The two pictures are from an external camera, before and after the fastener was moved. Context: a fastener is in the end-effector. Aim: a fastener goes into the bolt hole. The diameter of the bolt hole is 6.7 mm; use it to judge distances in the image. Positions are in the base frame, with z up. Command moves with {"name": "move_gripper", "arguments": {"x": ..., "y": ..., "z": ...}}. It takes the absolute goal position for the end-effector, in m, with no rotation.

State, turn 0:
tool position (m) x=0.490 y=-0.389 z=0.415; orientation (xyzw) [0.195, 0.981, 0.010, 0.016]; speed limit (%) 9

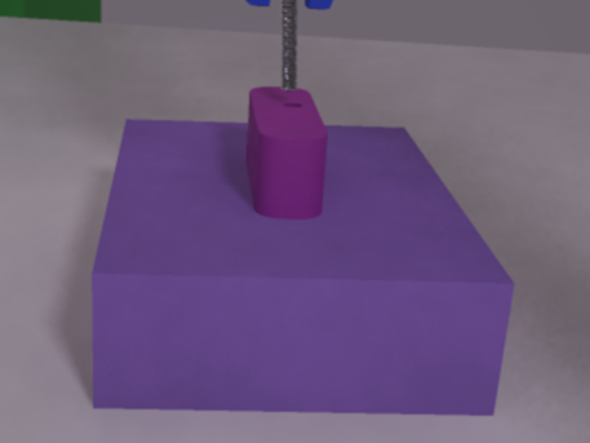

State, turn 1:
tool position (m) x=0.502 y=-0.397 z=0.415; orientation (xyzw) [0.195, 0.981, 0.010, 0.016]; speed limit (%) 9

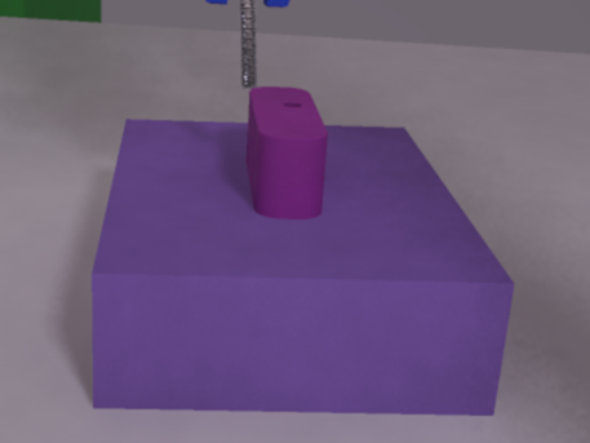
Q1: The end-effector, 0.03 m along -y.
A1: {"name": "move_gripper", "arguments": {"x": 0.502, "y": -0.427, "z": 0.415}}
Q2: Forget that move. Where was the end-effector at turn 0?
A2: x=0.490 y=-0.389 z=0.415
